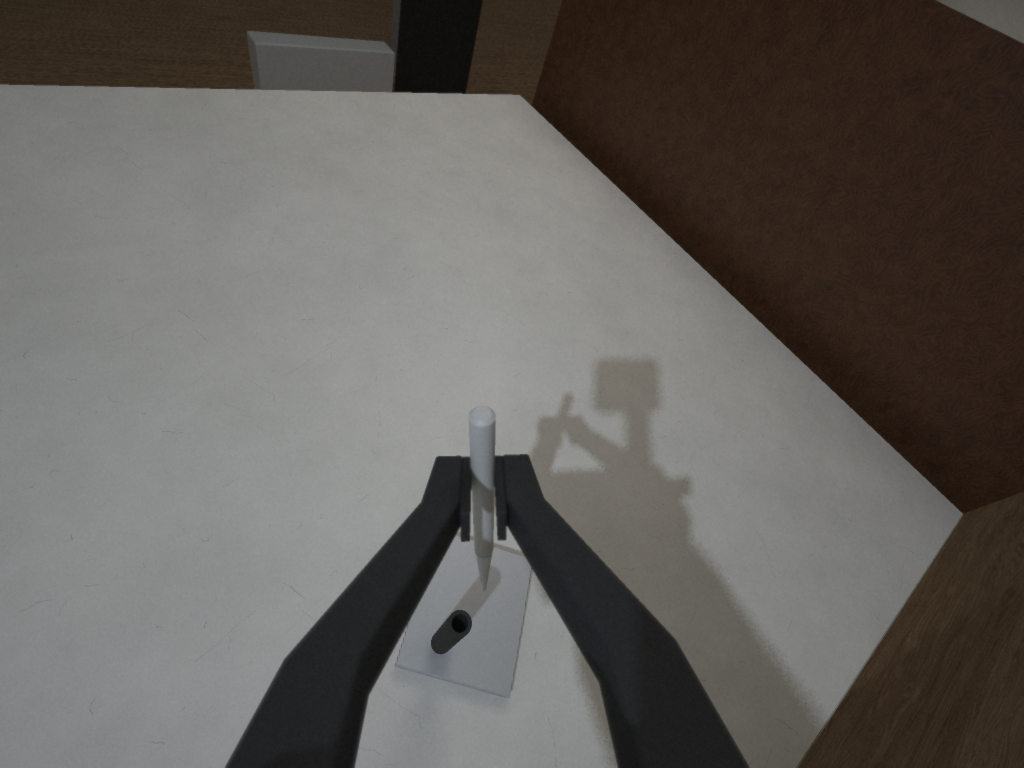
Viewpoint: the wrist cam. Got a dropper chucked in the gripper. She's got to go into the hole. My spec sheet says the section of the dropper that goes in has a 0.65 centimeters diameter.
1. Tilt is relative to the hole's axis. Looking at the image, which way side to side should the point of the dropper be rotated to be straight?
Left
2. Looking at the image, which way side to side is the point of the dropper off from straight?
Right
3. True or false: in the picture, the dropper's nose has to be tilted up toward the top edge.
True
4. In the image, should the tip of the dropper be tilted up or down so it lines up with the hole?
up
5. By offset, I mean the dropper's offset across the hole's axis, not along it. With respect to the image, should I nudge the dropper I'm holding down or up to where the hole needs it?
down
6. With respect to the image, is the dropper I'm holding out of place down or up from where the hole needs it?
up
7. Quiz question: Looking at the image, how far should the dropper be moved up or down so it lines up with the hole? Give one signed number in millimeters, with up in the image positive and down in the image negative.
-7.2 mm
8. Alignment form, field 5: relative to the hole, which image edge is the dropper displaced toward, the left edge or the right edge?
Right edge
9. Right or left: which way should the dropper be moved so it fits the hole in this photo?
left
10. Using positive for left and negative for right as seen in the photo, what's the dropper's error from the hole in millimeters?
-3.8 mm
